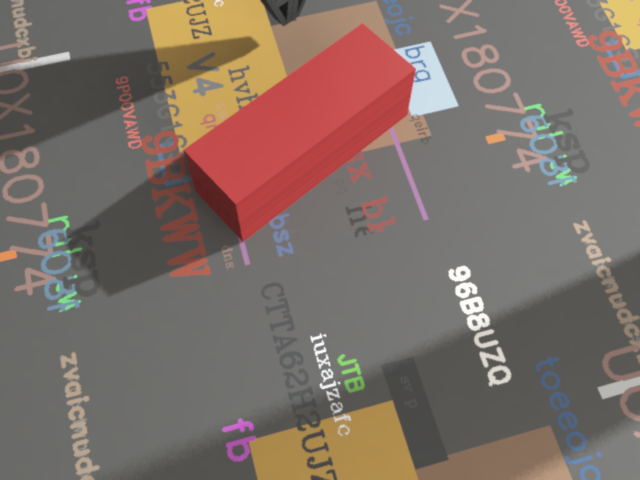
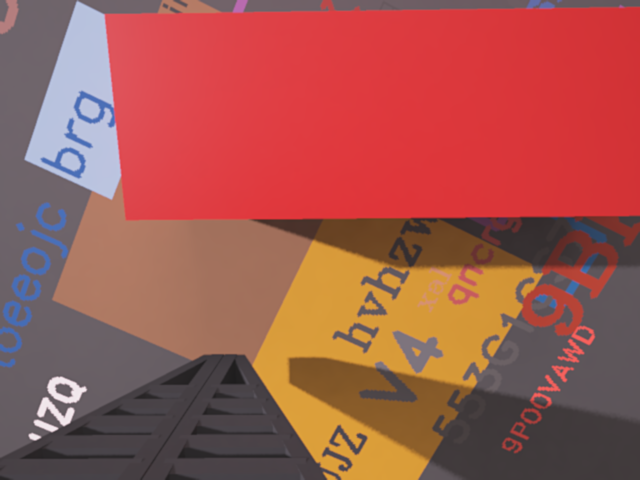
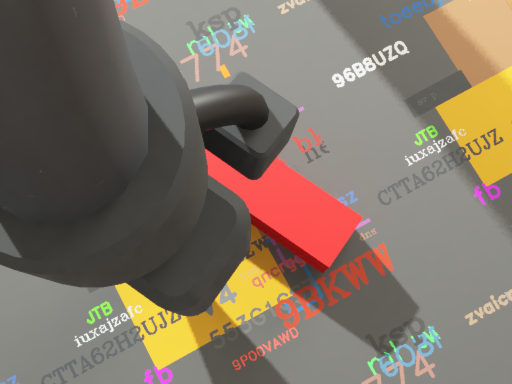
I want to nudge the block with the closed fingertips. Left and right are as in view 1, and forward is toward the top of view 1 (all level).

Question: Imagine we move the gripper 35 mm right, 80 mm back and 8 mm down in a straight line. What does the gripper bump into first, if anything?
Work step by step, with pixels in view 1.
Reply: Path of the gripper's tip: [286, 16] to [370, 187]
Height above the table: 11 mm to 3 mm
After 33 mm, a finger hits the block at [323, 51].
Answer: The block
